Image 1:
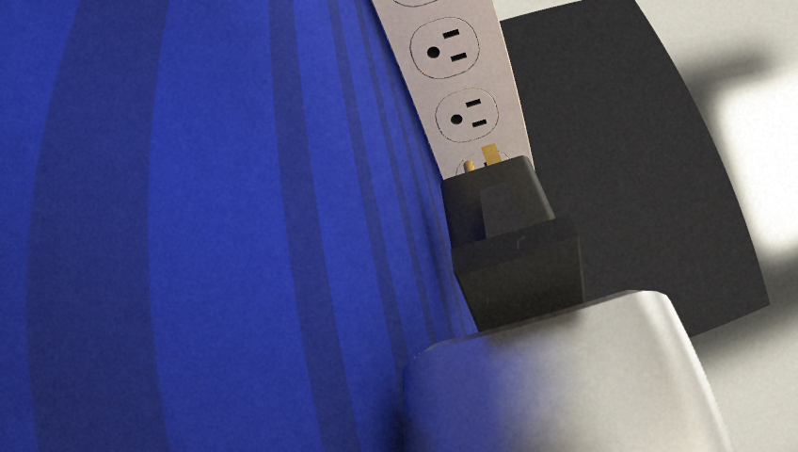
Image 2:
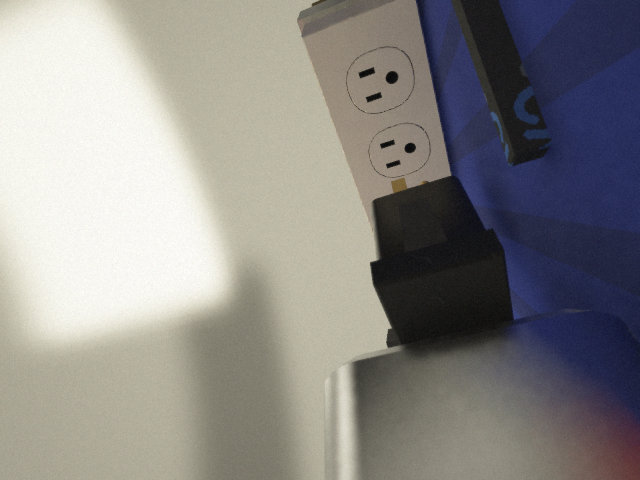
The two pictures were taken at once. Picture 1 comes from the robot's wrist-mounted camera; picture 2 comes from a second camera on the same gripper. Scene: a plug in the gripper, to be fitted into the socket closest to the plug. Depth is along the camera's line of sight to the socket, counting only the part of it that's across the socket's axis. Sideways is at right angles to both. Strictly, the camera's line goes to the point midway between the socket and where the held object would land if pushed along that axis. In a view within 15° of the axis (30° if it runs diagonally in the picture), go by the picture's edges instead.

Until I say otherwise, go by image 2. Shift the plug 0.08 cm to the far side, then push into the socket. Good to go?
Not yet. Swing the plug's tail end 3° to the far side, pivoting on its leading end. Then make that move, and slide it straight in.
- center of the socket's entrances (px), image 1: [467, 116]
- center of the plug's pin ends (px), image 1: [480, 160]
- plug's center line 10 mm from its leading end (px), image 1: [484, 173]
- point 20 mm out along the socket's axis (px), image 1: [473, 134]
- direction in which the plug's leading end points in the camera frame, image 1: [-0.04, -0.69, 0.72]
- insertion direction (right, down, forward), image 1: [-0.02, -0.66, 0.75]
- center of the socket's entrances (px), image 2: [399, 151]
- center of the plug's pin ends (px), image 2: [412, 188]
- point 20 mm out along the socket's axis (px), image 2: [404, 168]
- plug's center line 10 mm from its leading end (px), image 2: [415, 199]
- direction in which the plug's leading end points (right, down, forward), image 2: [0.04, -0.56, 0.82]
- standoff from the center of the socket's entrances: 4.19 cm
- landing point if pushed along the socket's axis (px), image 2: [400, 149]
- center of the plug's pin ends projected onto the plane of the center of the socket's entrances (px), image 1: [466, 117]
